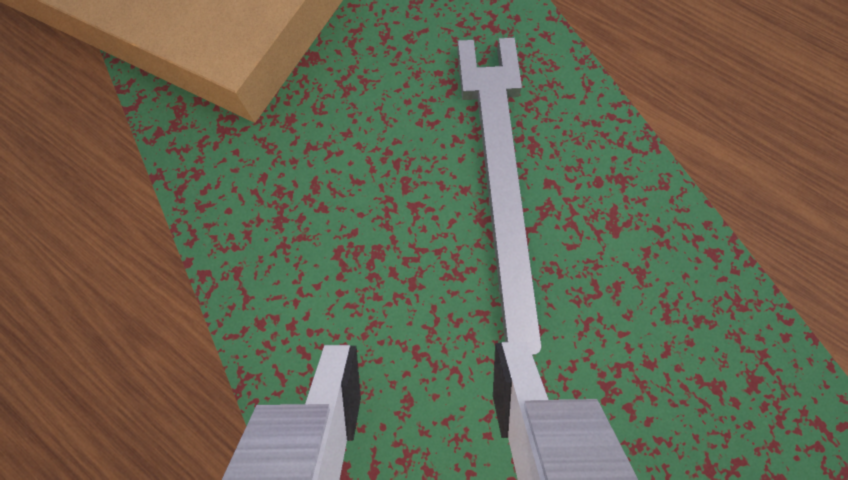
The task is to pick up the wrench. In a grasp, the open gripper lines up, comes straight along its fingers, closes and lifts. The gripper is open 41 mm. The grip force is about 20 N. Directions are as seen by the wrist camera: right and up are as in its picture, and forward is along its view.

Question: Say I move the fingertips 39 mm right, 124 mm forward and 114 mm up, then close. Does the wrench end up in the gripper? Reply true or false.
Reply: true

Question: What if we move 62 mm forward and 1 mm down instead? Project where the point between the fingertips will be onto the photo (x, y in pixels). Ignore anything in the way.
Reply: [425, 333]

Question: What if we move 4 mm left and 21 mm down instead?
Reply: [413, 440]

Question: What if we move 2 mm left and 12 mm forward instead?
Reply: [421, 360]

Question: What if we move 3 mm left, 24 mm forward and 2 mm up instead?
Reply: [417, 346]

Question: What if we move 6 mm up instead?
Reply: [426, 351]

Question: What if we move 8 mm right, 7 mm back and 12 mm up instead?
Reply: [454, 336]

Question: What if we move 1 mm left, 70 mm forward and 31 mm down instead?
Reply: [422, 395]
